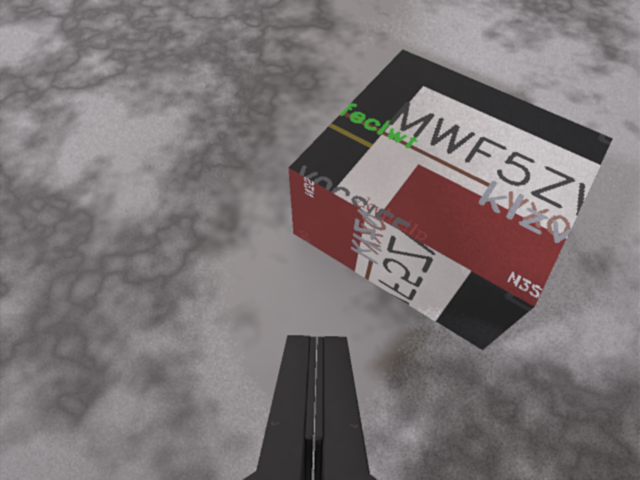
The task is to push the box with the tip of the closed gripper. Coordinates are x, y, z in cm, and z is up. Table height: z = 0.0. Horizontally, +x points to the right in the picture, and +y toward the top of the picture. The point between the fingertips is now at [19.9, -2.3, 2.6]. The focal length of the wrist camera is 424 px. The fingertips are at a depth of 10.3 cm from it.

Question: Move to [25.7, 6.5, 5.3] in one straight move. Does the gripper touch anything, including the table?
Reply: Yes
